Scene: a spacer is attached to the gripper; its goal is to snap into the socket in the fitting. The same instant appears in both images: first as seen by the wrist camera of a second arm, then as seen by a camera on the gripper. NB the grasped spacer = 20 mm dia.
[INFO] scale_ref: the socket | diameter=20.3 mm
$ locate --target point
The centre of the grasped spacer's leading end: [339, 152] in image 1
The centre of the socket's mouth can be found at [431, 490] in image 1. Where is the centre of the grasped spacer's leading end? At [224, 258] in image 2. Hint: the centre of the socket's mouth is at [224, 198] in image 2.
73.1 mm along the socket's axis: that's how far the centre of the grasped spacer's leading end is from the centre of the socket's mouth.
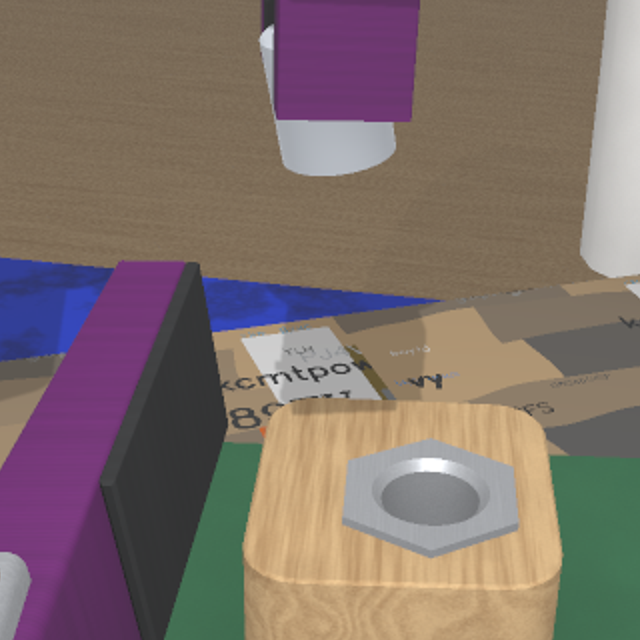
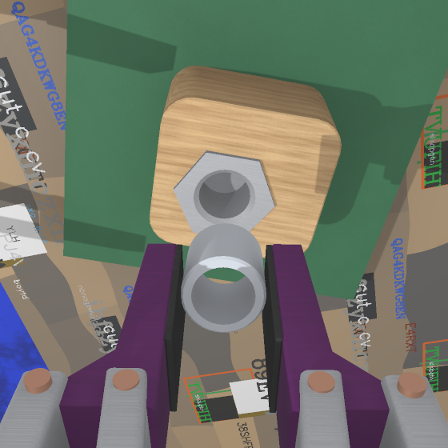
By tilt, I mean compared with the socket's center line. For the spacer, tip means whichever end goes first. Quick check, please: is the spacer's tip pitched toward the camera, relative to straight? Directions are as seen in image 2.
No
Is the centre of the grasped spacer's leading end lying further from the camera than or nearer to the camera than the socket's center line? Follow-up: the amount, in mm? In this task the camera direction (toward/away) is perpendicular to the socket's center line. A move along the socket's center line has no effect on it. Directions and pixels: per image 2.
Nearer, 20.1 mm
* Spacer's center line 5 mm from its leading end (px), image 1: [334, 125]
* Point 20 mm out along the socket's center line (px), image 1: [436, 407]
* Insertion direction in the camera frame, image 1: [-0.08, 0.87, 0.48]
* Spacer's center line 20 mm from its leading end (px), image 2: [223, 292]
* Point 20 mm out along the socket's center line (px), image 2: [224, 224]
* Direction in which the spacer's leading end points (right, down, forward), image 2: [0.04, -0.44, 0.90]
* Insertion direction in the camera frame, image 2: [0.03, -0.59, 0.80]
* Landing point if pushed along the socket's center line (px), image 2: [225, 149]
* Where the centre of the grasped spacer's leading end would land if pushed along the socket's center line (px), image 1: [332, 496]
